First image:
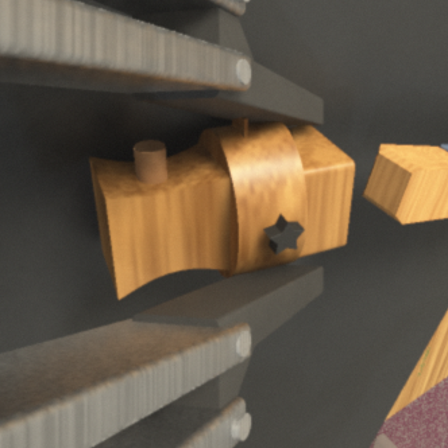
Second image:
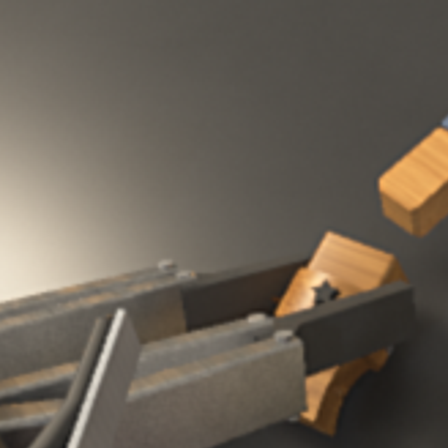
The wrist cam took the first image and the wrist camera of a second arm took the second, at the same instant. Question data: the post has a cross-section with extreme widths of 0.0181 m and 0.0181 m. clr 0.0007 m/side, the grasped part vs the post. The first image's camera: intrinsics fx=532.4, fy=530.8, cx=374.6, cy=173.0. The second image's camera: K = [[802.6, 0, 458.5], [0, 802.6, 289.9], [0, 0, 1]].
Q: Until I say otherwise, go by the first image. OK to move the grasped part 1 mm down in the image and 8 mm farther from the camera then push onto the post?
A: Not yet. That move goes the wrong way. Swing the grasped part's tail end 7.8 degrees up in the image and 16.8 degrees closer to the camera, pivoting on its leading end. Move the grasped part 1 mm down in the image and 8 mm closer to the camera. Then guide it straight on.
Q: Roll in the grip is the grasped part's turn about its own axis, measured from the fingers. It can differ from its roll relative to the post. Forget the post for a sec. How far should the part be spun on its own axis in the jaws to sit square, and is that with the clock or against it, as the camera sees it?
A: 26.7 degrees against the clock
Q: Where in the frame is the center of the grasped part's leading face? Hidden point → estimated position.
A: (326, 183)
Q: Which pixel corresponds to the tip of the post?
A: (387, 183)
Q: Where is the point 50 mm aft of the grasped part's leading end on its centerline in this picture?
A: (141, 220)
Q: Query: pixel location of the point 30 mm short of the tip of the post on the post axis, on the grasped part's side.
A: (313, 187)
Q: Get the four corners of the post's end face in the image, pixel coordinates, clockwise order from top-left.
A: (379, 152), (412, 173), (395, 215), (364, 193)
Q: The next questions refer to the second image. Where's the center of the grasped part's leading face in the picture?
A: (371, 261)
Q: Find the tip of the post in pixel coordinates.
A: (396, 212)
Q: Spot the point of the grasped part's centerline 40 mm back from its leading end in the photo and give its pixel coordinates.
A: (315, 363)
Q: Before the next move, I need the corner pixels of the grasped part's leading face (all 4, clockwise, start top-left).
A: (326, 230), (397, 257), (413, 290), (348, 265)
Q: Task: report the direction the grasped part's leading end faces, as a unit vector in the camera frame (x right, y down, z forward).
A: [0.42, -0.85, 0.30]
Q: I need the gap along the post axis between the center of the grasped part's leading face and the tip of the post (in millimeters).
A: 17 mm
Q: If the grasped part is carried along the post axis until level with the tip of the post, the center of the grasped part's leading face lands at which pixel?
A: (405, 230)
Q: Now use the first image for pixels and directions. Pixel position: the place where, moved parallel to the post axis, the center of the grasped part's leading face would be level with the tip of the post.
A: (366, 182)
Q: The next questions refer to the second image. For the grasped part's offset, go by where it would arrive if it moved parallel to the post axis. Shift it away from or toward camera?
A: Toward
